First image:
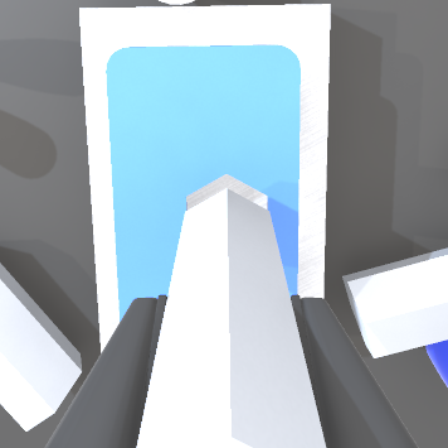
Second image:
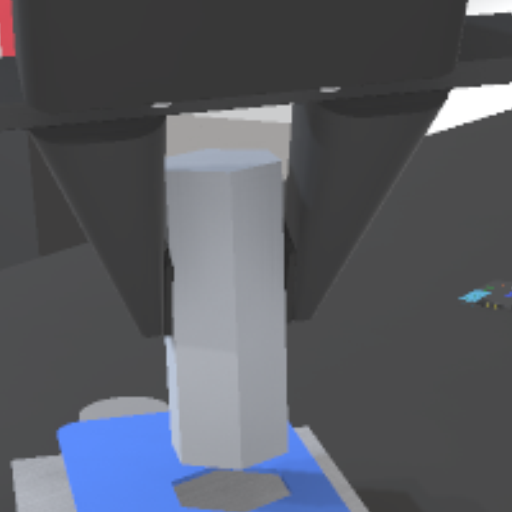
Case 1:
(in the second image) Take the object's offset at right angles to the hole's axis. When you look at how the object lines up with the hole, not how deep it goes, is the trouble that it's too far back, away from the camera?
Yes

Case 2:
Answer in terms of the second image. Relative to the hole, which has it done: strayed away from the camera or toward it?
away

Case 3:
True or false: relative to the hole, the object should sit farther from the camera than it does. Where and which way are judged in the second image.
False
